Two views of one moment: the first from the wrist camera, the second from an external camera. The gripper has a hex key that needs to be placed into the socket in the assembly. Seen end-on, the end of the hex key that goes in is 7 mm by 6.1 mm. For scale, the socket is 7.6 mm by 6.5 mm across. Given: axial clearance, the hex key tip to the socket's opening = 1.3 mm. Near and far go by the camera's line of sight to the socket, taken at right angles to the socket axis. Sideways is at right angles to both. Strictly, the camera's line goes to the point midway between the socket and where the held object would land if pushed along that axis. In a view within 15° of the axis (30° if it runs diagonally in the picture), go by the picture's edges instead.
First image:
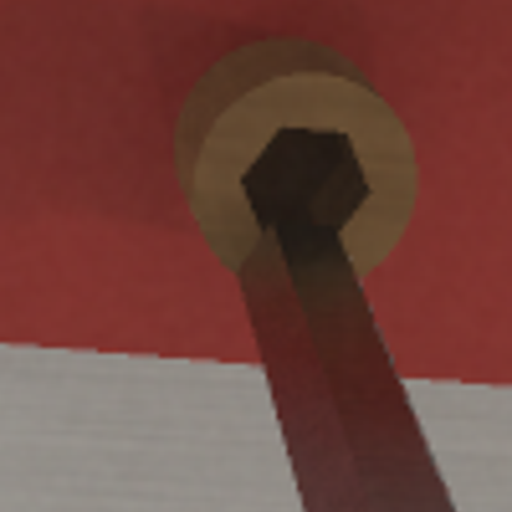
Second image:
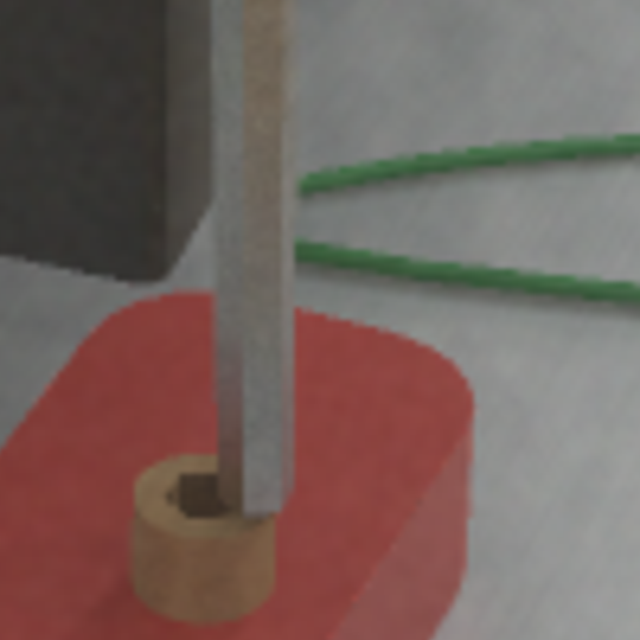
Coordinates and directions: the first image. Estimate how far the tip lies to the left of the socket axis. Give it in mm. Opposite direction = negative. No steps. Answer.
2.9

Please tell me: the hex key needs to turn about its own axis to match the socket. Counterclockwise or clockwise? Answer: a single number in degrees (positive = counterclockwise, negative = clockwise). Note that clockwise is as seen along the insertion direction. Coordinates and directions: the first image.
-3

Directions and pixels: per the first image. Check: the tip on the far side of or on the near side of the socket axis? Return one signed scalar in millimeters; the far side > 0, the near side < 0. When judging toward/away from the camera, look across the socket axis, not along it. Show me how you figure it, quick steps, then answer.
The first image: tip at (297, 273), socket at (305, 186)
The second image: tip at (255, 496), socket at (205, 495)
Let g be the gap along the axis, d the offset away from the first image's camera, and s the offset to the right in the first image
s ≈ -2.9 mm
In the first image it looks 3.9 mm out along the axis: 0.3 g + 0.95 d + 0.03 s = 3.9
In the second image it looks 0.0 mm out along the axis: 0.8 g + 0.16 d + 0.58 s = 0.0
Solving: g = 1.3 mm, d = 3.8 mm
Answer: 3.8

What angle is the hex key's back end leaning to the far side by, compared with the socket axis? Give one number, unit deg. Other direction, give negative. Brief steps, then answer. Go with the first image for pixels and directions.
Tip at (297, 273)
30 mm back along its center line: (358, 447)
If it were straight, that would be at (394, 453)
The difference has a component of 23.4 px to the near side
At about 19.43 px/mm, that's 23.4 / 19.43 = 1.2 mm
Its back end leans asin(1.2 / 30) = 2° that way, so its tip points to the far side
Answer: -2

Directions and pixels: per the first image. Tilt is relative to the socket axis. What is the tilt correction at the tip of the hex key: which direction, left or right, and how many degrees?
Left, 3°

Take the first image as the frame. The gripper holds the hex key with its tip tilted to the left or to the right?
The tip is tilted to the right.
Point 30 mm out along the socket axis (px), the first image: (405, 349)
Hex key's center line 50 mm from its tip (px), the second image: (256, 38)
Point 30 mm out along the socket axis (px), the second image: (213, 216)
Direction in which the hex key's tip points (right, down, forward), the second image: [-0.05, 0.81, 0.58]
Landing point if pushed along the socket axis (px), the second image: (254, 508)
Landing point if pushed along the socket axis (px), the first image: (293, 267)

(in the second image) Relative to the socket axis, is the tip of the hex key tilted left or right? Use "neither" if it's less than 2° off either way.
neither

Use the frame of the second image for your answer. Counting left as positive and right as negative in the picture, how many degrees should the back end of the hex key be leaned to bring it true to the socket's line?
-2°
